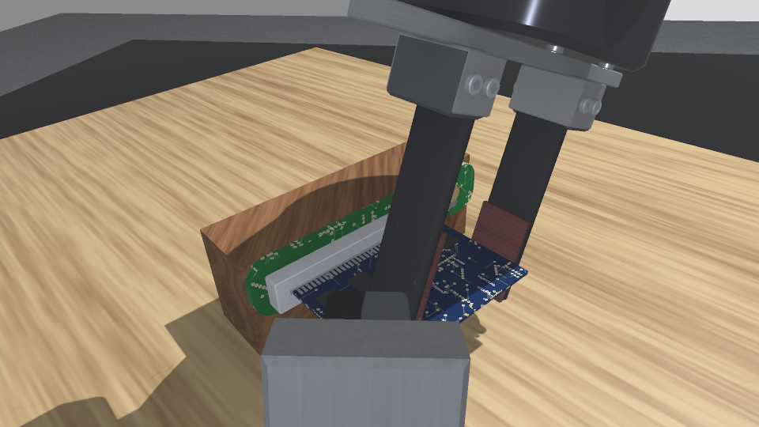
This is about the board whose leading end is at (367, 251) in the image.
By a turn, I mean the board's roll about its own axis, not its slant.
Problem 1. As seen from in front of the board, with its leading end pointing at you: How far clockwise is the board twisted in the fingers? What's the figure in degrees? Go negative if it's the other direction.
21

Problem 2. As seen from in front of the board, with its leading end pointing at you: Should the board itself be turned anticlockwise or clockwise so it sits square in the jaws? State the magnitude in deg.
21 deg anticlockwise

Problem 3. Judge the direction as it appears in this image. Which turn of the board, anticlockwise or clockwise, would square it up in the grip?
Clockwise
